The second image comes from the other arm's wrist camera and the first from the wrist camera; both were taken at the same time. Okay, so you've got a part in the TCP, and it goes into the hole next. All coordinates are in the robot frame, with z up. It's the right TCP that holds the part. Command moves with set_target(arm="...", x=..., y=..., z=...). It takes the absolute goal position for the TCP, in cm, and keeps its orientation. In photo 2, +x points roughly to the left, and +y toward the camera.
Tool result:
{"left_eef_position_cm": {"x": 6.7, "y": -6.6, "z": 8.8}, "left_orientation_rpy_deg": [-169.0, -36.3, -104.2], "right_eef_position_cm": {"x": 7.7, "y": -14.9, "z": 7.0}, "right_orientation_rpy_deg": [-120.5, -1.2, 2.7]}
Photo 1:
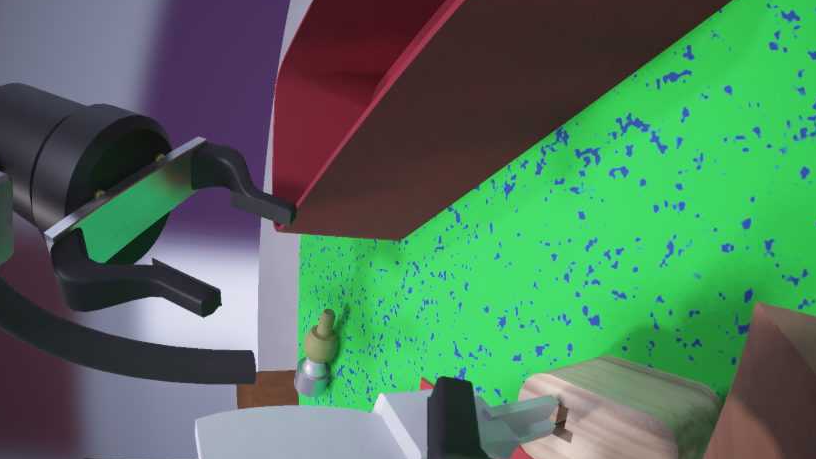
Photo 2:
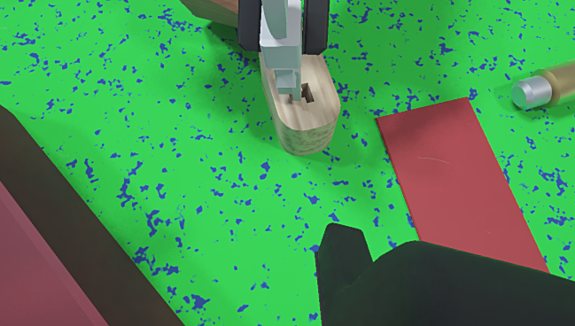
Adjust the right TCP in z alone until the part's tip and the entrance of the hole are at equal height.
set_target(arm="right", x=7.7, y=-14.9, z=6.4)
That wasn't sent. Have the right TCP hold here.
set_target(arm="right", x=7.7, y=-14.9, z=7.0)
